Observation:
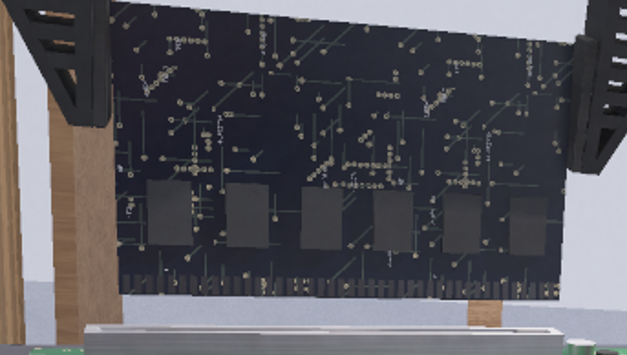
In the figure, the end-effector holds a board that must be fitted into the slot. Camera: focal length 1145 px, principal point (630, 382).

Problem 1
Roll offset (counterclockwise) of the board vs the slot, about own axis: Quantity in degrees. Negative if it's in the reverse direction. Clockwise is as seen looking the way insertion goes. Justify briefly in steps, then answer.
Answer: Across its lower end, its midline runs from (131, 294) to (548, 300)
Matched to the slot, that would run from (130, 296) to (546, 299)
So it's rolled about 2° clockwise
=> -2
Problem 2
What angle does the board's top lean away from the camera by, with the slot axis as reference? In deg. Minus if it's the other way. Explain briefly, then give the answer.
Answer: If it were straight, the board would be seen about 81° from end-on
It's seen about 80° from end-on
Its top leans 81 - 80 = 1° toward the camera, so its lower end points away from the camera
=> -1
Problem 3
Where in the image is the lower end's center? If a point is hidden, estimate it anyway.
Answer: (352, 297)
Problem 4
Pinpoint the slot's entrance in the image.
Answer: (339, 329)
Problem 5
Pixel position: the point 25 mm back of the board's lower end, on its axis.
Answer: (354, 174)
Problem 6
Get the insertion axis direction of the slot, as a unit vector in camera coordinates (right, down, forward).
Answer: [-0.08, 0.97, 0.22]
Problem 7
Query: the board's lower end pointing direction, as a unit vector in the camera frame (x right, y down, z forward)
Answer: [-0.07, 0.97, 0.23]
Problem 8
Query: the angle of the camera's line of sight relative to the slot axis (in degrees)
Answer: 79
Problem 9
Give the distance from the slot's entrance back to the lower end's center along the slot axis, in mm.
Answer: 6.5
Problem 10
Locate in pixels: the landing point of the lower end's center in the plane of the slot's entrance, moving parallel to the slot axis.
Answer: (351, 329)
